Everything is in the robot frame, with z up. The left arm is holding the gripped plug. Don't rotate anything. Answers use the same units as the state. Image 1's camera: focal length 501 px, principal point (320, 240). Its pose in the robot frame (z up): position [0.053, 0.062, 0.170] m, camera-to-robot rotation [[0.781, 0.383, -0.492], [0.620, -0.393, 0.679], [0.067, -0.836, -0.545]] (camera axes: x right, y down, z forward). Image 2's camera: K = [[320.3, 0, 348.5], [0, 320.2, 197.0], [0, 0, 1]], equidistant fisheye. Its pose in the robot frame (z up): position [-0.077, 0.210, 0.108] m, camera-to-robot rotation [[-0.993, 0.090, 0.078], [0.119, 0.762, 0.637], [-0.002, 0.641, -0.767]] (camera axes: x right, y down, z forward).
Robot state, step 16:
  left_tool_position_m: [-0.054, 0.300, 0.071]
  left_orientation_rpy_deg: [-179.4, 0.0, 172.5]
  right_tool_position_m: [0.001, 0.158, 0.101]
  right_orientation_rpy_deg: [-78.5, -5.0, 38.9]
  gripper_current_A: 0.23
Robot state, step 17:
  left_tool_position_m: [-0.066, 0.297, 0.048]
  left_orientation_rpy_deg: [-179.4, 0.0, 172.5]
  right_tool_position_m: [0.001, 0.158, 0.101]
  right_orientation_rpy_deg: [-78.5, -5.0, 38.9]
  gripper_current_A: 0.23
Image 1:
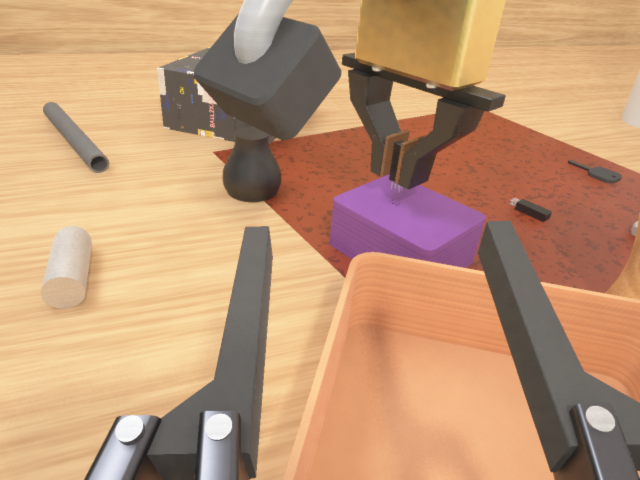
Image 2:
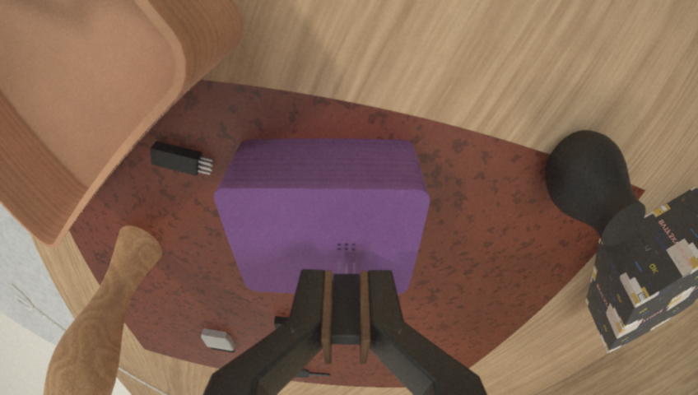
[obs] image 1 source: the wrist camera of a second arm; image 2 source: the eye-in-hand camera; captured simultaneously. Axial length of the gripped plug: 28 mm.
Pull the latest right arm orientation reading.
[-78.5, -5.0, 38.9]
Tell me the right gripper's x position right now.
0.001 m
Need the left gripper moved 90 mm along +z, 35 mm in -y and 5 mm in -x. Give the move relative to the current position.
[-0.005, -0.035, 0.090]
